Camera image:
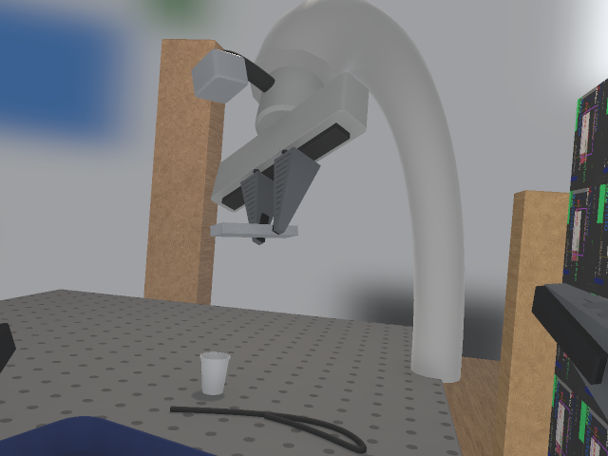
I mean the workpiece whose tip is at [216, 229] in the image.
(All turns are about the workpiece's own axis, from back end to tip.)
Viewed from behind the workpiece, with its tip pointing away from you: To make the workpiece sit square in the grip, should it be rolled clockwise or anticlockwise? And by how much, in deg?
11 deg clockwise

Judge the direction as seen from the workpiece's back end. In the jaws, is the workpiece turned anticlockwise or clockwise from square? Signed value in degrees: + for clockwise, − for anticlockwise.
-11
